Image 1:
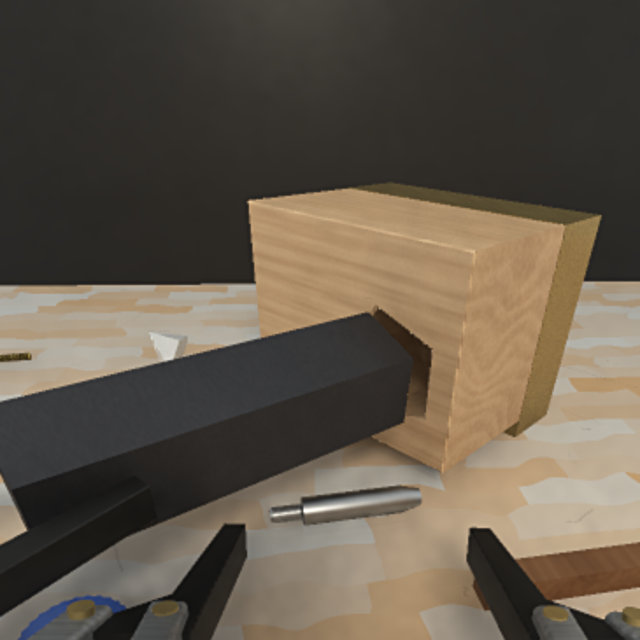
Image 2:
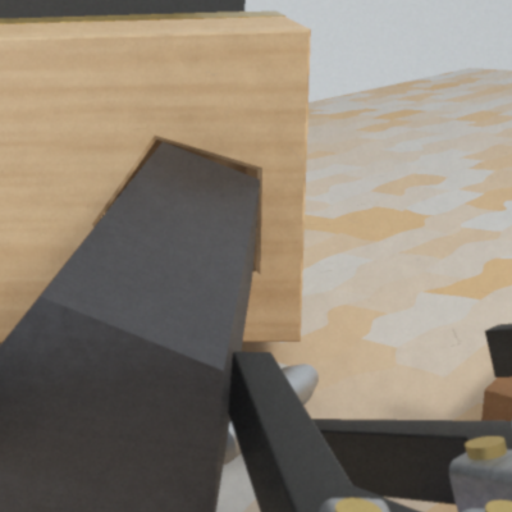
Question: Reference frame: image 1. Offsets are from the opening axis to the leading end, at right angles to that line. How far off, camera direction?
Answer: 0.8 mm too close to the camera.
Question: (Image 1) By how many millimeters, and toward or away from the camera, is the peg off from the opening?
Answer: 0.8 mm toward the camera.
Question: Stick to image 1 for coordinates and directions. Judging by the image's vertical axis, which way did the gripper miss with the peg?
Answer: Up
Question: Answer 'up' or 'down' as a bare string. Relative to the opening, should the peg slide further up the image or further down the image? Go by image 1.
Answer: down
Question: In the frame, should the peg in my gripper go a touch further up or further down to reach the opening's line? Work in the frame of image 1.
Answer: down
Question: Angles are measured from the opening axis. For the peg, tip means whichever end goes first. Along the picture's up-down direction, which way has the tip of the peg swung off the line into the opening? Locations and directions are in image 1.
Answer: Downward
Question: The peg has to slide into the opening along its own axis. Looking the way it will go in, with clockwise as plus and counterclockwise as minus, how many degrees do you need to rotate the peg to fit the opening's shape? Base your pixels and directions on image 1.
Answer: -3.4°
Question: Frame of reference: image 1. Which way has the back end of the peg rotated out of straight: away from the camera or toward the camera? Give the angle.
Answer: Away from the camera, 5.3°
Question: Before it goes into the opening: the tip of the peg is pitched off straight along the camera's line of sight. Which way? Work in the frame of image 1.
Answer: Toward the lens
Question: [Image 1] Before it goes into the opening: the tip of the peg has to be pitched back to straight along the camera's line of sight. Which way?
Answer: Away from the lens
